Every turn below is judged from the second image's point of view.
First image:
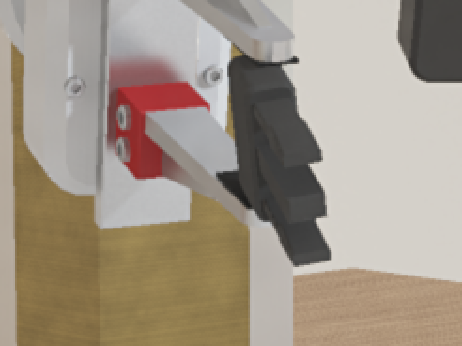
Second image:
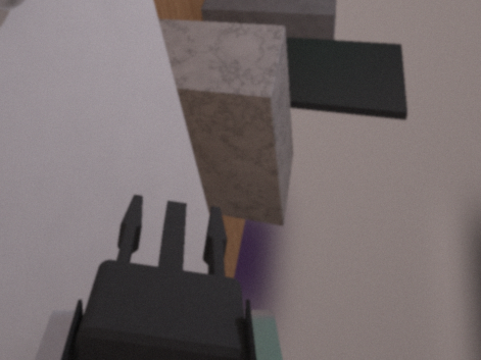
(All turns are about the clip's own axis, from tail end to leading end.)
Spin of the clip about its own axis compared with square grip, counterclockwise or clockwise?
Clockwise

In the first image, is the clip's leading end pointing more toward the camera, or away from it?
Toward

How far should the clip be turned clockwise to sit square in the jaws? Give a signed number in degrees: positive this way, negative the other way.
-9
